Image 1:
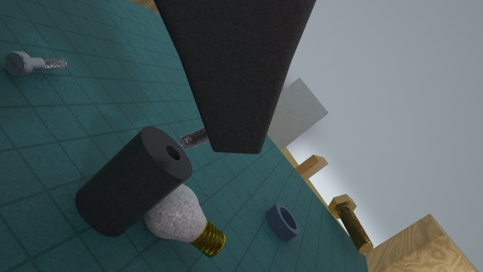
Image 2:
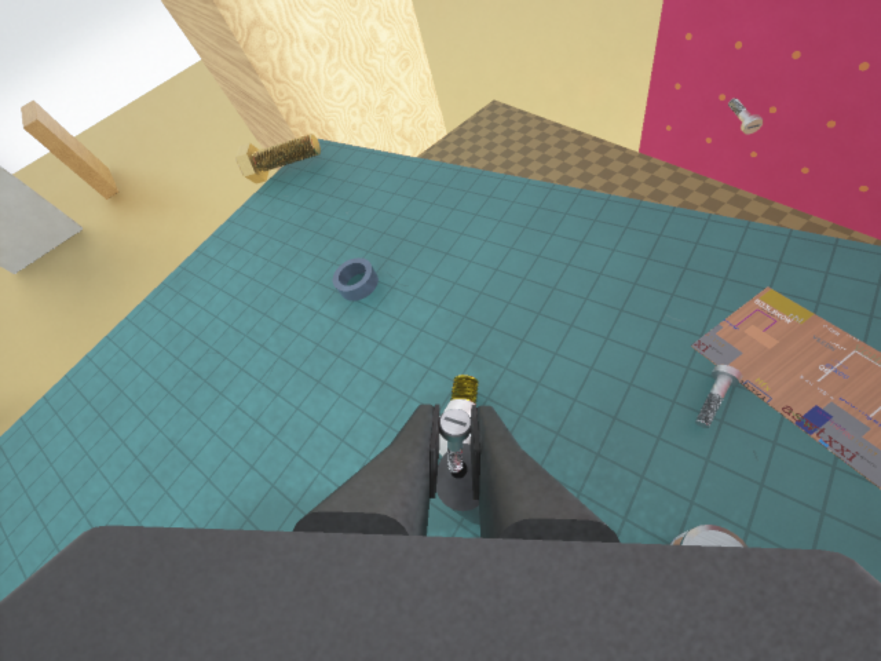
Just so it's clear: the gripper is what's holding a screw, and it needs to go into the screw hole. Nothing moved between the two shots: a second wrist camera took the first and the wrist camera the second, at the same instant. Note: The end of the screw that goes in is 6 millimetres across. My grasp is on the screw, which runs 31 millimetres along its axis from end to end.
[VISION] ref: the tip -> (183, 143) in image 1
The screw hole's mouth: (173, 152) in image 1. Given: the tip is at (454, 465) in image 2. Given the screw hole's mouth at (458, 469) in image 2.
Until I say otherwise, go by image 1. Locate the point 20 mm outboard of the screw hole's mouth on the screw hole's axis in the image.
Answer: (208, 121)
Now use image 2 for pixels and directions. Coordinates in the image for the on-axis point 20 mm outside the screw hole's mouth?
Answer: (446, 456)
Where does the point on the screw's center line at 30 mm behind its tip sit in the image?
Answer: (455, 423)
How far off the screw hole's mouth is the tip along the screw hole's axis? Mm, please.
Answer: 6 mm
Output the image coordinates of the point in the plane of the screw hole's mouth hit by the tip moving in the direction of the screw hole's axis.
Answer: (458, 469)
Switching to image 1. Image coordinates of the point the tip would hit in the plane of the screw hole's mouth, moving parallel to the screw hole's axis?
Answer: (173, 152)
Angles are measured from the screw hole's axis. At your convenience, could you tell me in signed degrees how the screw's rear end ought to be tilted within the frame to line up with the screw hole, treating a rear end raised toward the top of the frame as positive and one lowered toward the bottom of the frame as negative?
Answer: +18°
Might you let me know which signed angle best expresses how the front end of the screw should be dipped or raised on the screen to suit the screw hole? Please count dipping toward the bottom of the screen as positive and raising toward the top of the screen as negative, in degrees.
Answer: +18°
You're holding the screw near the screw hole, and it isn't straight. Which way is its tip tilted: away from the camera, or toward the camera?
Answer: away
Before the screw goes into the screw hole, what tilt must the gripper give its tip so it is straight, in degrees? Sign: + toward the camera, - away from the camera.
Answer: +7°
